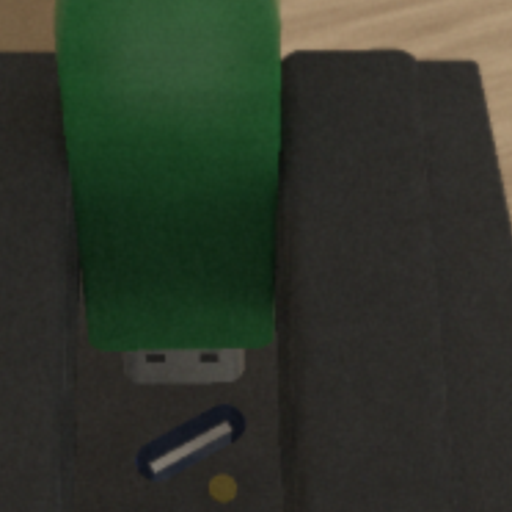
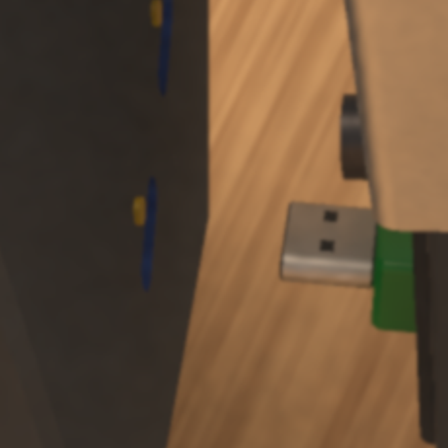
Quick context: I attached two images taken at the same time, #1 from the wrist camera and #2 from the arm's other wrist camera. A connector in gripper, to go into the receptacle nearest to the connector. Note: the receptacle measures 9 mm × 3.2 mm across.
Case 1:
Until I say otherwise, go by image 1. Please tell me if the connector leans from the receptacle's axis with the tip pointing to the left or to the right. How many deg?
right, 1 degree
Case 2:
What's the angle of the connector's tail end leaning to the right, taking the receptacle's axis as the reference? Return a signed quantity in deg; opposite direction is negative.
-1
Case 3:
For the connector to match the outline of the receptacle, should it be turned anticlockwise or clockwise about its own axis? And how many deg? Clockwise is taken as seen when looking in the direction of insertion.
anticlockwise, 31 degrees
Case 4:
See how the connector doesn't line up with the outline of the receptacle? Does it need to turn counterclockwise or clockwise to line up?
counterclockwise
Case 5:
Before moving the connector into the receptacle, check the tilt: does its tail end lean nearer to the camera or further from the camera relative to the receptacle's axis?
further
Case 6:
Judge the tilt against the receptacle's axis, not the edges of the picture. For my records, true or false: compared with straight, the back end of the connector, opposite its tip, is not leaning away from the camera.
False
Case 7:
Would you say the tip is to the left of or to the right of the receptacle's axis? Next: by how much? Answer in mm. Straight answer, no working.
left, 0.5 mm
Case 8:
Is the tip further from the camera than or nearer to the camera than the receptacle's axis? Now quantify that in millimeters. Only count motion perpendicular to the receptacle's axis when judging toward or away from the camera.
further, 0.7 mm
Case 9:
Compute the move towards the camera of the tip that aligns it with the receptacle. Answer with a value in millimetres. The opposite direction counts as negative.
0.7
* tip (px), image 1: [183, 369]
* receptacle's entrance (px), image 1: [191, 442]
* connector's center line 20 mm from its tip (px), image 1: [175, 187]
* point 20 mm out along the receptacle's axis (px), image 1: [192, 307]
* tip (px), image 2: [284, 240]
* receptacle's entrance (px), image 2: [149, 233]
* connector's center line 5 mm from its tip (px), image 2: [350, 246]
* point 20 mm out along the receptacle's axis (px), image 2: [415, 239]
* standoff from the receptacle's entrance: 10.0 mm
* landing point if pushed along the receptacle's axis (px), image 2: [151, 237]
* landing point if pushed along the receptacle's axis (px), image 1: [183, 433]
